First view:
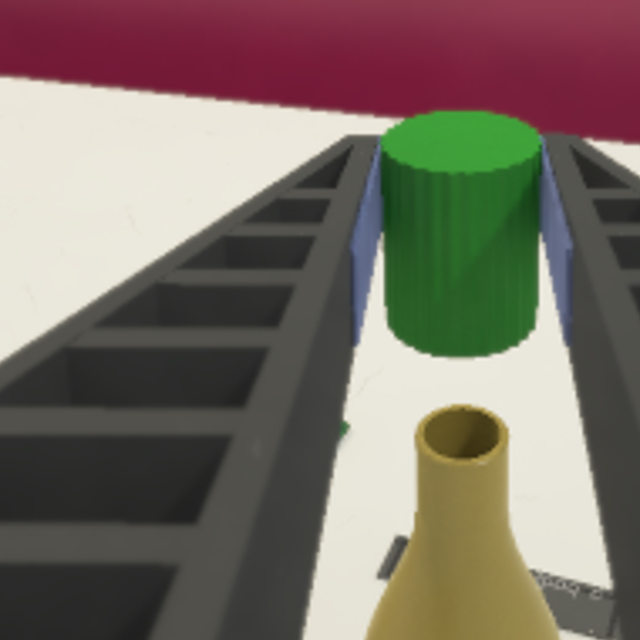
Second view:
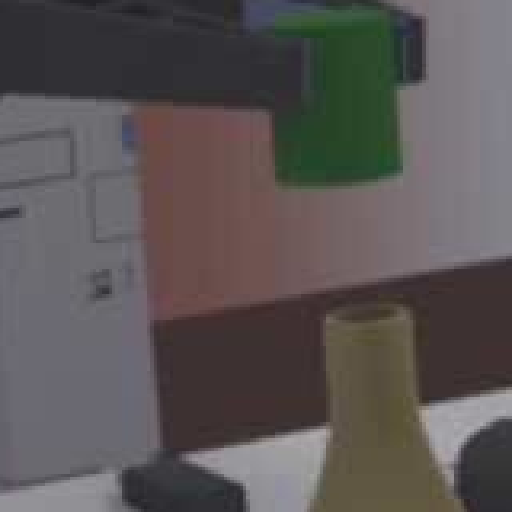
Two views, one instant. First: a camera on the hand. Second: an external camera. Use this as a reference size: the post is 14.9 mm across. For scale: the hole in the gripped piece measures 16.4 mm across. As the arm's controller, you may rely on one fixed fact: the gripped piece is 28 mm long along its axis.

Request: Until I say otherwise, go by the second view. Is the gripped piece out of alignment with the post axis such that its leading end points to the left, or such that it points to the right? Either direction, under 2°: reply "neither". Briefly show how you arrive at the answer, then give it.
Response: Leading end at [339, 175]
20 mm back along its center line: [329, 60]
If it were straight, that would be at [329, 60]
The difference has a component of 0.0 px to the left
At about 5.84 px/mm, that's 0.0 / 5.84 = 0.0 mm
Its top leans asin(0.0 / 20) = 0° that way
=> neither
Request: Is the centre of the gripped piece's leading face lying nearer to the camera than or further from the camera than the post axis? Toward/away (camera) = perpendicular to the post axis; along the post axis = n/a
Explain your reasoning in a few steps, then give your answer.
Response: The second view: leading end at [339, 175], post at [366, 315]
The first view: leading end at [461, 314], post at [462, 433]
Let g be the gap along the axis, d the offset away from the second view's camera, and s the offset to the right in the second view
s ≈ -2.8 mm
In the second view it looks 24.2 mm out along the axis: 0.98 g + 0.2 d = 24.2
In the first view it looks -0.1 mm across the axis (right is positive): -0.67 d - 0.75 s = -0.1
Solving: g = 24.0 mm, d = 3.3 mm
=> Further
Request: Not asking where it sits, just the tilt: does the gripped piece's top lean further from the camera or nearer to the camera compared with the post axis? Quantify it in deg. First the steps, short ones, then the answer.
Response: If it were straight, the gripped piece would be seen about 81° from end-on
It's seen about 81° from end-on
Its top leans 81 - 81 = 0°
=> 0°
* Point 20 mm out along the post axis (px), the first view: [461, 322]
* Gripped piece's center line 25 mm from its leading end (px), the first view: [461, 156]
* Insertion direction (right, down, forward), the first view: [0.01, 0.94, 0.33]
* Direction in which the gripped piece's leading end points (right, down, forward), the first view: [0.01, 0.94, 0.33]
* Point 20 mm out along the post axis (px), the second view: [357, 200]
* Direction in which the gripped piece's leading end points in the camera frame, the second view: [0.08, 0.99, 0.10]
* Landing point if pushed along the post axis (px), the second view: [350, 312]
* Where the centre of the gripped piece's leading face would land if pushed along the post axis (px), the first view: [461, 451]
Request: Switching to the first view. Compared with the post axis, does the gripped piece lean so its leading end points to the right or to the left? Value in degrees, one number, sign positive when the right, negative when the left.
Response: 0
